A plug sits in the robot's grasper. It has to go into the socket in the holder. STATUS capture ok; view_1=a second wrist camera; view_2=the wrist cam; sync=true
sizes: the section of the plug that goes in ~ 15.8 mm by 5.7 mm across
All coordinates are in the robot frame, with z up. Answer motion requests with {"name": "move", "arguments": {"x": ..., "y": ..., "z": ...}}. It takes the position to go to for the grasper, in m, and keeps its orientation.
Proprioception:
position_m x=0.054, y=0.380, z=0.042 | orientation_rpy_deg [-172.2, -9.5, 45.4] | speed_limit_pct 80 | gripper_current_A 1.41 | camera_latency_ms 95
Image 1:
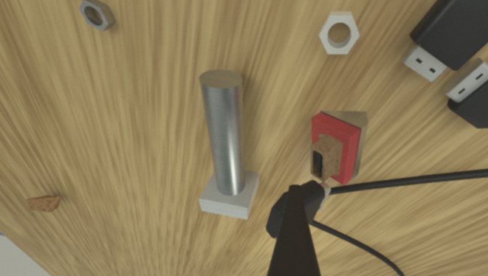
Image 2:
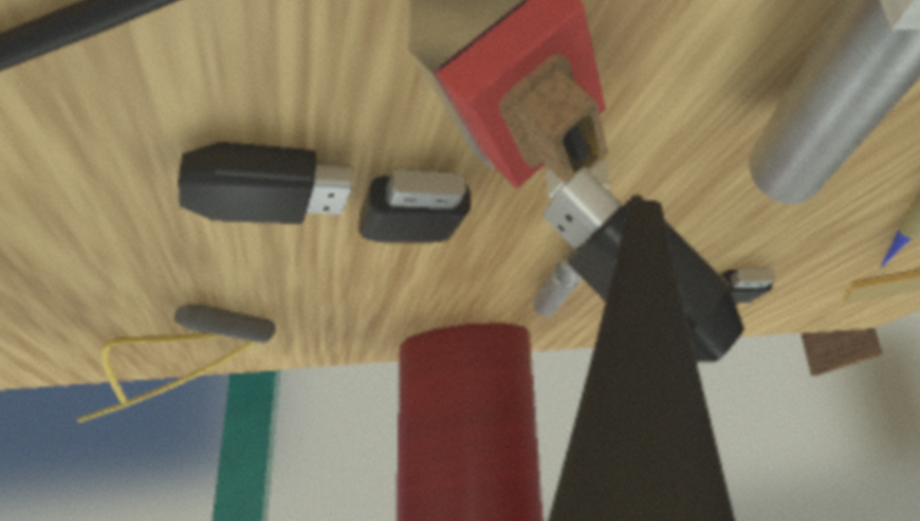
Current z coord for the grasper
0.042 m
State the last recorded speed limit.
80%
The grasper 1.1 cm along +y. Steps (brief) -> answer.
Now at x=0.054, y=0.380, z=0.042
Move by x=0.000, y=0.011, z=0.000
x: 0.054 + 0.000 = 0.054
y: 0.380 + 0.011 = 0.391
z: 0.042 + 0.000 = 0.042
So: {"name": "move", "arguments": {"x": 0.054, "y": 0.391, "z": 0.042}}
